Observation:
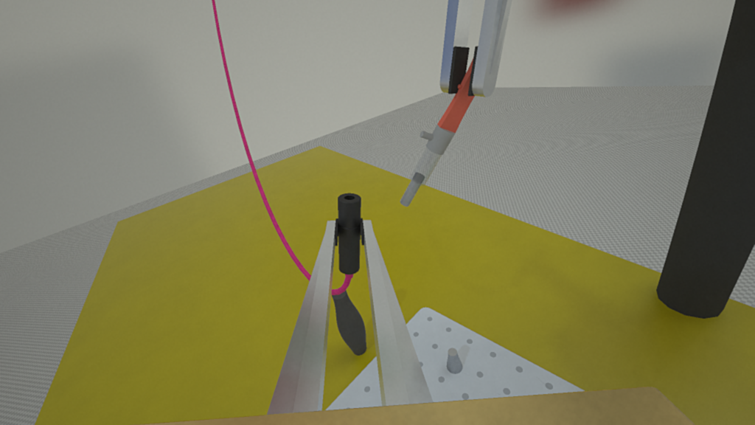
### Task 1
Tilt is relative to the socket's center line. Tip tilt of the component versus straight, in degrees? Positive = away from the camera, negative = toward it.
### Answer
+7°
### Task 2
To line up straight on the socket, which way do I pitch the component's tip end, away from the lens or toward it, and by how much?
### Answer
Toward the lens, 7°
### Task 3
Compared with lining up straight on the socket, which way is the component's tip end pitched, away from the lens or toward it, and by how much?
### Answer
Away from the lens, 7°
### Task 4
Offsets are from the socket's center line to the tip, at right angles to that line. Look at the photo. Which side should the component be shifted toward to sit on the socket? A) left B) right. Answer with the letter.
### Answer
A
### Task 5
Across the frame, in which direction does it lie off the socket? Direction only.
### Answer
right
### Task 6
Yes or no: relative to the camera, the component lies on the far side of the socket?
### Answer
No
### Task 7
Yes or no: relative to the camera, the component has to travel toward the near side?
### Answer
No
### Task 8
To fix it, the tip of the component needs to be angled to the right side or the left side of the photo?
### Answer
It needs to be angled to the right side.
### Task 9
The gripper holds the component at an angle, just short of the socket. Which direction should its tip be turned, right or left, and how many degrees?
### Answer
Right, 20 degrees
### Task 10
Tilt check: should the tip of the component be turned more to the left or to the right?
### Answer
right
